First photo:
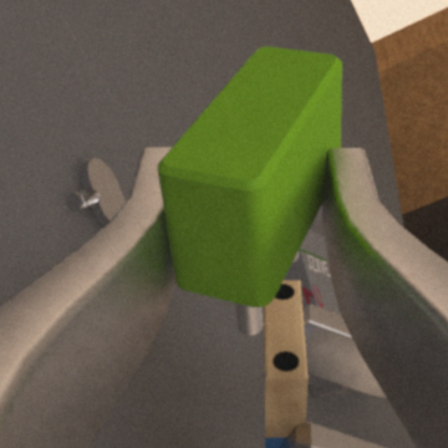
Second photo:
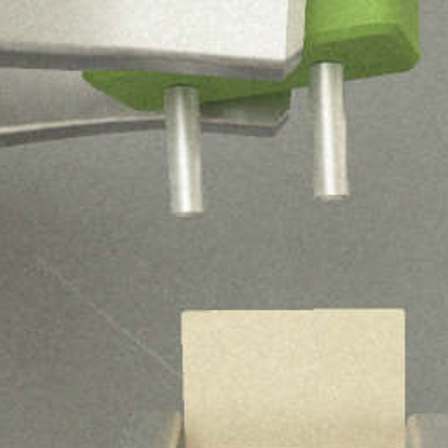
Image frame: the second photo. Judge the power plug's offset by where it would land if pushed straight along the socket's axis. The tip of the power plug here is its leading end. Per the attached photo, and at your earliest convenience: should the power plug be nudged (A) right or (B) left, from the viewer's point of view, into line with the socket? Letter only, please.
A

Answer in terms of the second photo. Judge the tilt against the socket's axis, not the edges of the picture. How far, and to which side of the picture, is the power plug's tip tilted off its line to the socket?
2° to the right

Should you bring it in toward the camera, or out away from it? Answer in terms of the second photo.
In toward the camera

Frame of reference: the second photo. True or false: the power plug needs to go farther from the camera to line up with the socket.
False

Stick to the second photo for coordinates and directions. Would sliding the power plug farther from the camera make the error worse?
Yes

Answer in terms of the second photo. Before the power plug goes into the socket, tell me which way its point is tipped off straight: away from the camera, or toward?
Toward

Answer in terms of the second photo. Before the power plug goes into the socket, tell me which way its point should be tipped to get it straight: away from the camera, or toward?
Away

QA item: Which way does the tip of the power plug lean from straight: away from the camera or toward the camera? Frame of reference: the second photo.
The tip leans 3° toward the camera.
